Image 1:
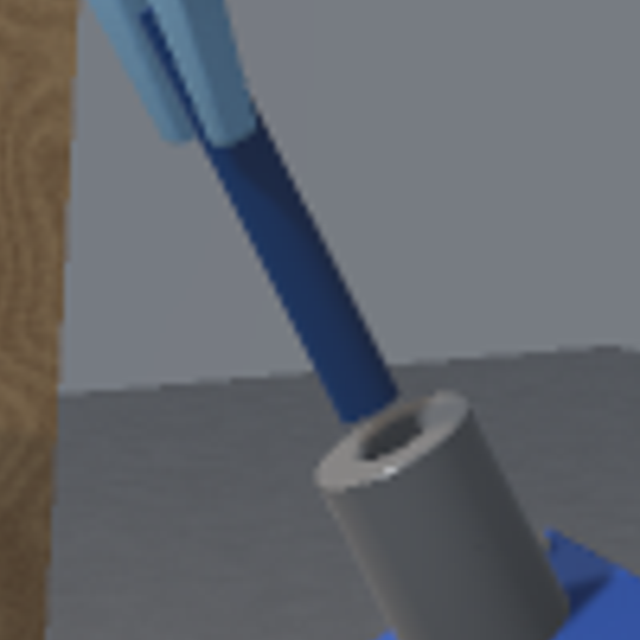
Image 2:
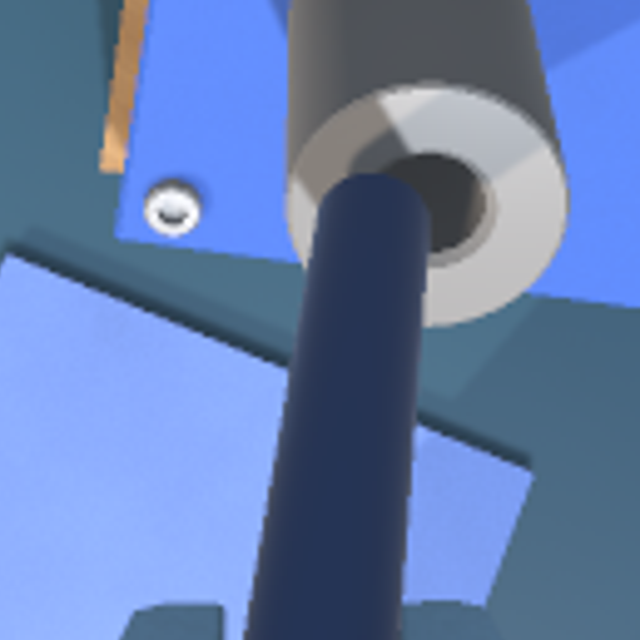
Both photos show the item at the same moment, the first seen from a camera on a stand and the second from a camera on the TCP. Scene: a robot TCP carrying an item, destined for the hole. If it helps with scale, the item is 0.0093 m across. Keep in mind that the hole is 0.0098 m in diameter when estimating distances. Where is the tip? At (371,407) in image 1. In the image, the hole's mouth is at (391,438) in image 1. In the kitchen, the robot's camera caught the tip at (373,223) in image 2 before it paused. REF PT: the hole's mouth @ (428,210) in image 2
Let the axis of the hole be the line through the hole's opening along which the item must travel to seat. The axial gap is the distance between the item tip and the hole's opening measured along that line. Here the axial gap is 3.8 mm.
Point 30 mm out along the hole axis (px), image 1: (296,251)
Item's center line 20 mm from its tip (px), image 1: (307,281)
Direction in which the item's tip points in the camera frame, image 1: [0.44, 0.89, 0.04]
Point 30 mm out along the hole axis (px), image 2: (452,448)
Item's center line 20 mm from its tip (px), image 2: (355,368)
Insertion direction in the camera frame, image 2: [-0.01, -0.37, 0.93]
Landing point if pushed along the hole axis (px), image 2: (371,198)
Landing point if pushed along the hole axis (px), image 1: (382,431)
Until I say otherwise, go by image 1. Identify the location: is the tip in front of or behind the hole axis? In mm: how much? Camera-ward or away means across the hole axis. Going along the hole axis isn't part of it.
4.8 mm behind
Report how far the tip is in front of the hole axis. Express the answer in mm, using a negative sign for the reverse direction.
-4.8
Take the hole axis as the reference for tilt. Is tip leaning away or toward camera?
toward
